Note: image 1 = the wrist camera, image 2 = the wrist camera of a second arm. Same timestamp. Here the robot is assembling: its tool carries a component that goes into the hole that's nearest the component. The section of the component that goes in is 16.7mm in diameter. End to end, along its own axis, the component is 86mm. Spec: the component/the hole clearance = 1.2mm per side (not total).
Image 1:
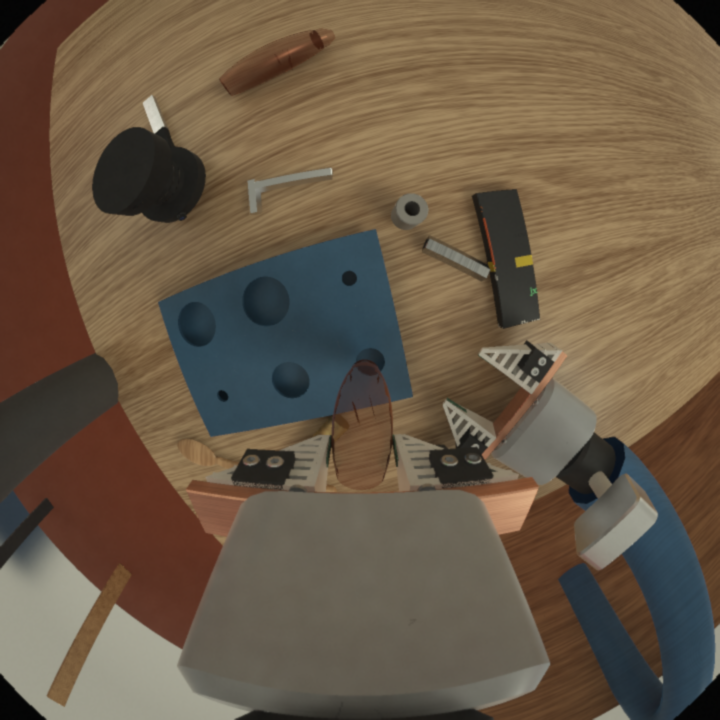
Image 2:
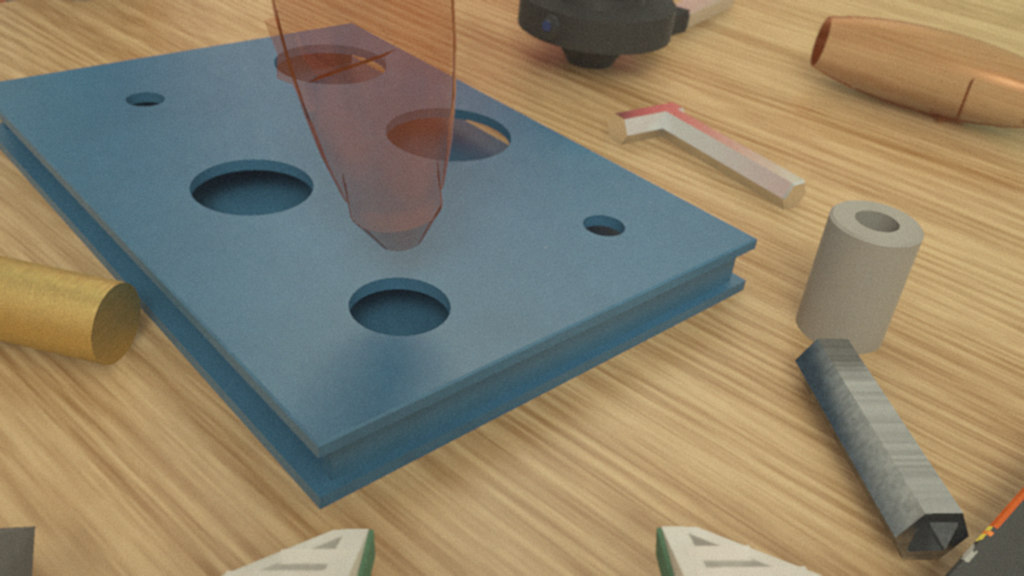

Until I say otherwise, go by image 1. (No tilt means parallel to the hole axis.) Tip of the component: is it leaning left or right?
Right.
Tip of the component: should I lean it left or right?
Left.
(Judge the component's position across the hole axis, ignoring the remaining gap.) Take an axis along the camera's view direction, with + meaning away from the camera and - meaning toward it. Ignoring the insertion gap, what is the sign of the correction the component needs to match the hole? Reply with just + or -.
+
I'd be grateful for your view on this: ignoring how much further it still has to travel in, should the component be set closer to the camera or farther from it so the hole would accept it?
farther
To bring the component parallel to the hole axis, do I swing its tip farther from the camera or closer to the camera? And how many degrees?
Farther, 9°
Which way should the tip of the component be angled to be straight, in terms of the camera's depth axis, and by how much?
Away from the camera, 9°
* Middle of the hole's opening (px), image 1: (370, 362)
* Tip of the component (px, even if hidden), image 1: (365, 366)
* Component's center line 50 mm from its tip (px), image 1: (362, 417)
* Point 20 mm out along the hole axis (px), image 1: (371, 373)
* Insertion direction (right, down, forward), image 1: [0.00, -0.31, 0.95]
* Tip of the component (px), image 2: (401, 238)
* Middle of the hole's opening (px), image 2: (400, 305)
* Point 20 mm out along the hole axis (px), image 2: (403, 212)
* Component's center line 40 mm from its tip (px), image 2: (368, 26)
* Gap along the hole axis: 12 mm
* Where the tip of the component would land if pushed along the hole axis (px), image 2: (399, 294)
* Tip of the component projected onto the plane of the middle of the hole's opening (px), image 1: (364, 360)
